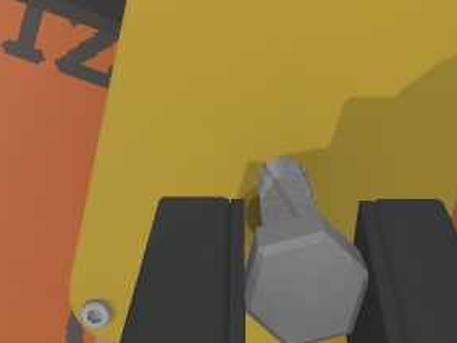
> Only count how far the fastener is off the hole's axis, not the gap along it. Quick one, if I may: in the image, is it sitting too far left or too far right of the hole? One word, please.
right
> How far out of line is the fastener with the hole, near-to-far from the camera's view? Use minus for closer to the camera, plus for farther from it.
-6.3 mm
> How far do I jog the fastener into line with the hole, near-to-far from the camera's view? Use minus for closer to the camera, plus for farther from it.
+6.3 mm
